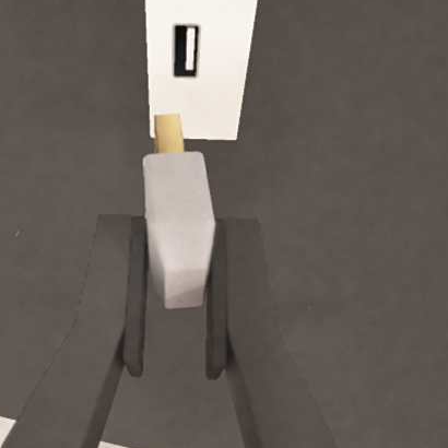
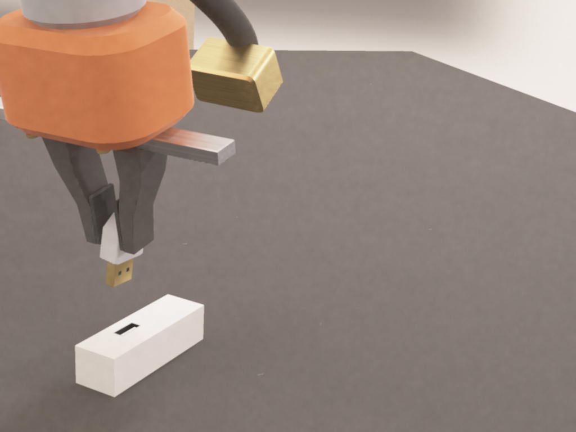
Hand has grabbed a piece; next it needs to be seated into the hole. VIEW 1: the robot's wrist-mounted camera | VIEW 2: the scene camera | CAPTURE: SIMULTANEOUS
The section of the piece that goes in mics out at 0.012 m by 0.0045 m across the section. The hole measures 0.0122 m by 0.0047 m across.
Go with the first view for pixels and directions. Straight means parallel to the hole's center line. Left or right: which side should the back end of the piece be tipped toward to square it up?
Left
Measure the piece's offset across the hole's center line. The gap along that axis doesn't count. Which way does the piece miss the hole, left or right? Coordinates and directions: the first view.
left
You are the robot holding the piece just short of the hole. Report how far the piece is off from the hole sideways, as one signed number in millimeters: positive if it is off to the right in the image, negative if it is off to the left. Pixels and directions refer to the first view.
-3 mm
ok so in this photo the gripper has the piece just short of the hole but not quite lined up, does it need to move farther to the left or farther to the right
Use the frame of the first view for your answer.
farther to the right
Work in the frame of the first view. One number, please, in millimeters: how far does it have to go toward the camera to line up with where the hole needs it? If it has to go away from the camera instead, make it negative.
+2 mm
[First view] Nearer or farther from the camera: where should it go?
nearer
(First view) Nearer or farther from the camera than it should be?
farther
